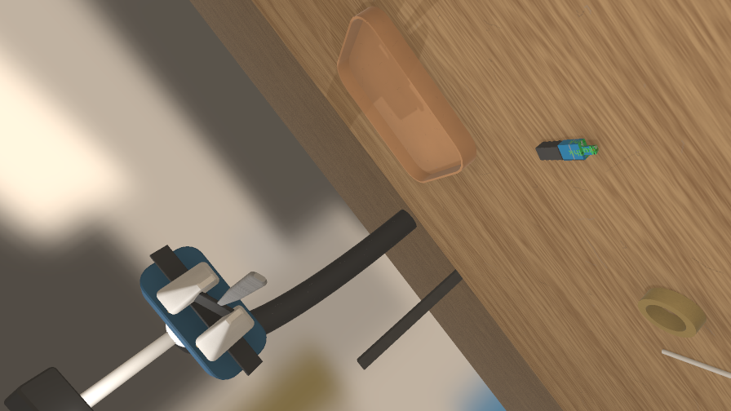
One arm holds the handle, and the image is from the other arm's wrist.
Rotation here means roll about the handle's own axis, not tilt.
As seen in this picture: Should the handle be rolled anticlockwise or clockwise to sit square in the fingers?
clockwise

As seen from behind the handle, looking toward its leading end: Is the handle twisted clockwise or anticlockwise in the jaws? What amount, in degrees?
clockwise, 20°

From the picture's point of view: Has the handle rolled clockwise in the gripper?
no
